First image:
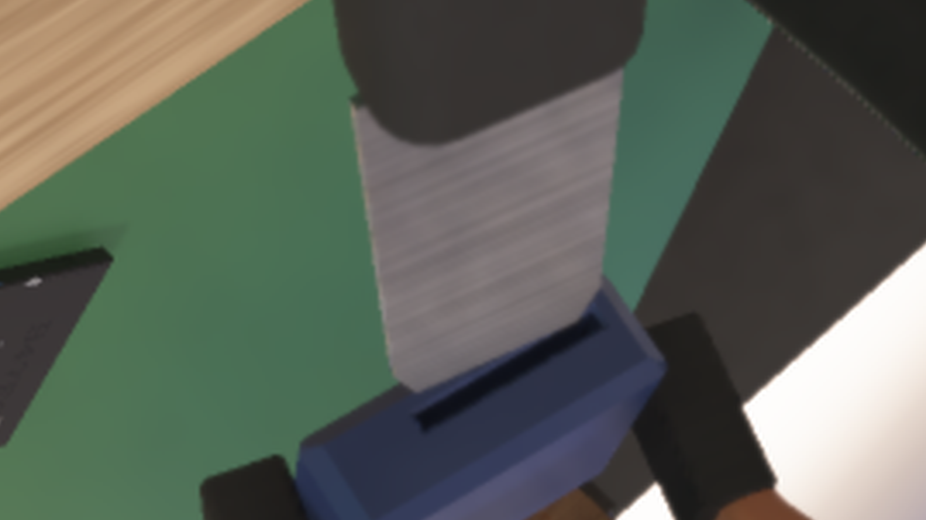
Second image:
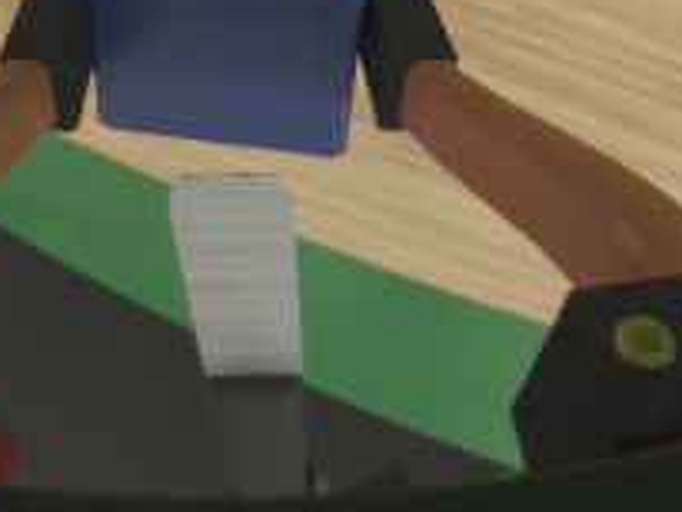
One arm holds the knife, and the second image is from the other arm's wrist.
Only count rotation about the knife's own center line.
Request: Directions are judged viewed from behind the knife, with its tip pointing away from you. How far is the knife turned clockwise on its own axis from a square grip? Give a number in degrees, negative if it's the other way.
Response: -25
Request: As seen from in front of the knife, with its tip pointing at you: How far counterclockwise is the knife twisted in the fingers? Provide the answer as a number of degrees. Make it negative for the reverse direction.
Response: -25
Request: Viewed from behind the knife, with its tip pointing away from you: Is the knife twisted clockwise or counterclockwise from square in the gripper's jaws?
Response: Counterclockwise
